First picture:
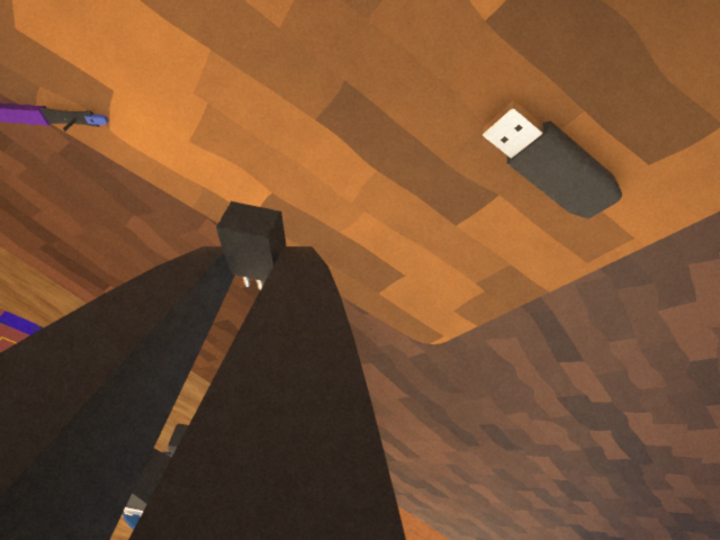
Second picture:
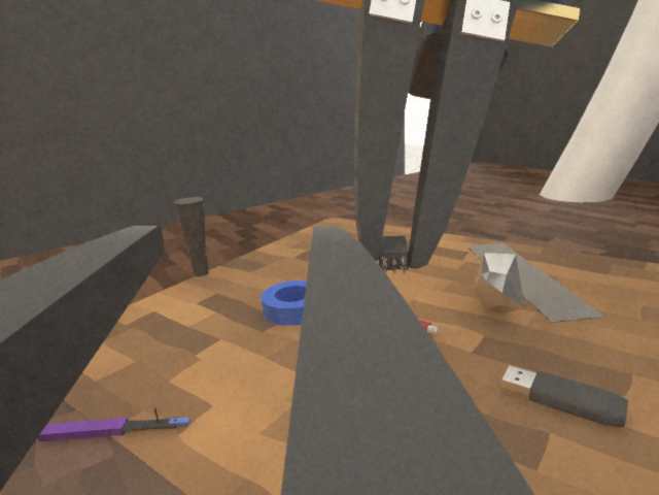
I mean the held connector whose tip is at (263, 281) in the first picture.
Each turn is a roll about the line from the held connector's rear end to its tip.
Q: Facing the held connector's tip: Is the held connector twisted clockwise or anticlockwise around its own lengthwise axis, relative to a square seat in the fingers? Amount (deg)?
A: 14° anticlockwise
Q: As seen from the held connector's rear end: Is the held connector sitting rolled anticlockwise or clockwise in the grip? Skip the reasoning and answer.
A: clockwise
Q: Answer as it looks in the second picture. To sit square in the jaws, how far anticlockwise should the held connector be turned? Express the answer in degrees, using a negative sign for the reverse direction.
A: -14
